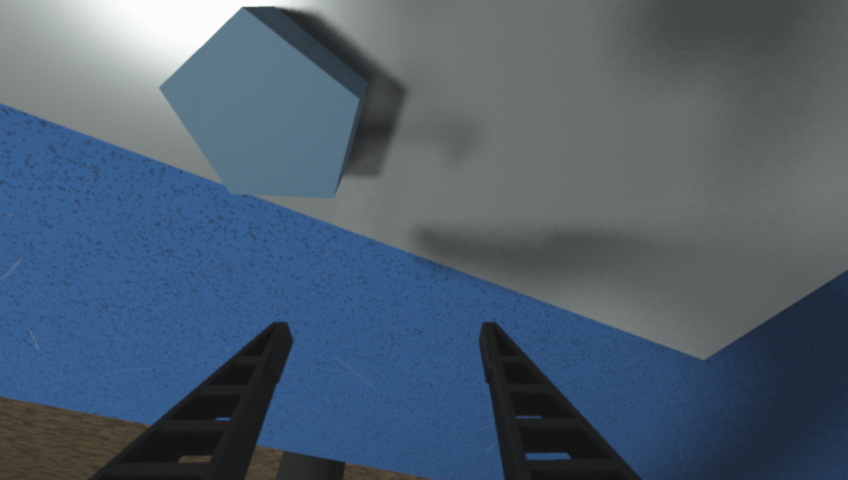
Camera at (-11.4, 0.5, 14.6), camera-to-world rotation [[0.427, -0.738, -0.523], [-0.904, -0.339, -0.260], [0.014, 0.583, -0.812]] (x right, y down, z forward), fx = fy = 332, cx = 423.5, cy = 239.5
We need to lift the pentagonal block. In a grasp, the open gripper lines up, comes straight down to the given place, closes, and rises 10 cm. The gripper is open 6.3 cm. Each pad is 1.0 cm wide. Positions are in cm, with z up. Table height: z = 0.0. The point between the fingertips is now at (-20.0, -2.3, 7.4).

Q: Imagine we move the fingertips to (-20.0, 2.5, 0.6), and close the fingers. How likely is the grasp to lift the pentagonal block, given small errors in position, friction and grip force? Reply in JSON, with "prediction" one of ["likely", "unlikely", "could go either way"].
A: {"prediction": "unlikely"}
